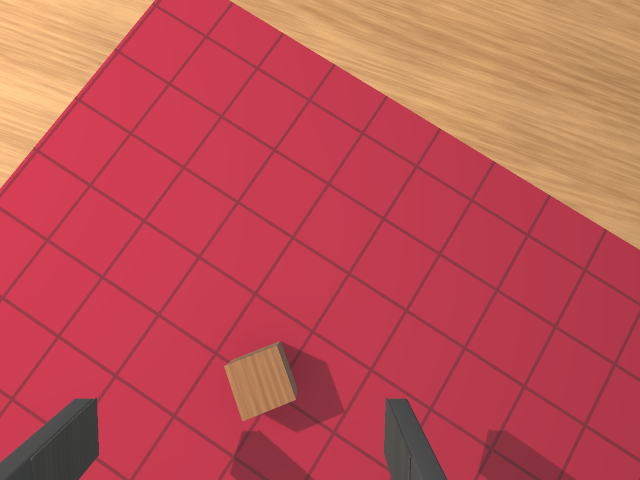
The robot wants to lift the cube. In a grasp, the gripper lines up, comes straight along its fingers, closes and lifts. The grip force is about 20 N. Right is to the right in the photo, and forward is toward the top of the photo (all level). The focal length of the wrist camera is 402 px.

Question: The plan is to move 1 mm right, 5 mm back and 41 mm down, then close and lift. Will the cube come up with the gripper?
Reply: Yes.

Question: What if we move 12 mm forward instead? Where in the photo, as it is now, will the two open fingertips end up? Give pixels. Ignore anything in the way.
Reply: (101, 391) and (383, 391)

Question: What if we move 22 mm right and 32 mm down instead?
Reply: (183, 404) and (419, 404)
